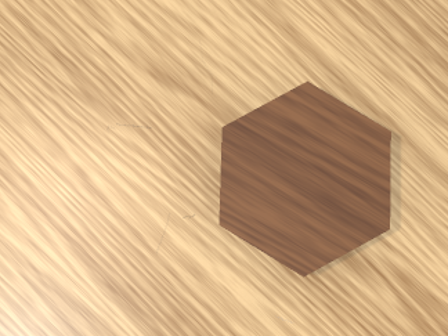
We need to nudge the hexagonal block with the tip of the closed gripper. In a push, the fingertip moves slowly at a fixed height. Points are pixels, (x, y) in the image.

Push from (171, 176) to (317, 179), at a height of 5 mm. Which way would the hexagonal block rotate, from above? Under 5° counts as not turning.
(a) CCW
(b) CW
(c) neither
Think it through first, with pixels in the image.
In the image, it goes mostly right.
The center of mass is at (304, 178).
The push's line passes through the center of mass.
Pushing right, through the center of mass, slides it with almost no turn.
Answer: c
